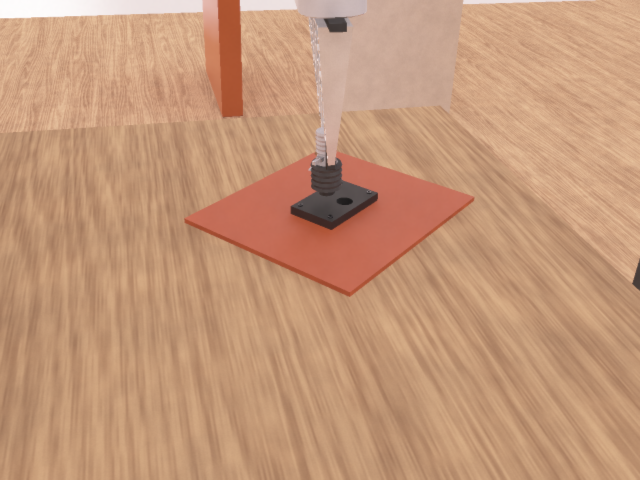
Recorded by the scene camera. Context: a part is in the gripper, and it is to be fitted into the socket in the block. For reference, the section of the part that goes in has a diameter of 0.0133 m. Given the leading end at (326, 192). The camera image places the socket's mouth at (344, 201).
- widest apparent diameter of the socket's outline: 17 px
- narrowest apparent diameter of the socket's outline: 8 px
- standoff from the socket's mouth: 8.2 mm
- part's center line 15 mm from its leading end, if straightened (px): (327, 175)
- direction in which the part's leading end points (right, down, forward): [0.01, 0.86, 0.51]
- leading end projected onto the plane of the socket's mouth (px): (326, 201)
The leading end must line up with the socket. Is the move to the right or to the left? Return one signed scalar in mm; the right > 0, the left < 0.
+14.8
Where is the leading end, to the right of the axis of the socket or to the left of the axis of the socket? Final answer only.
left
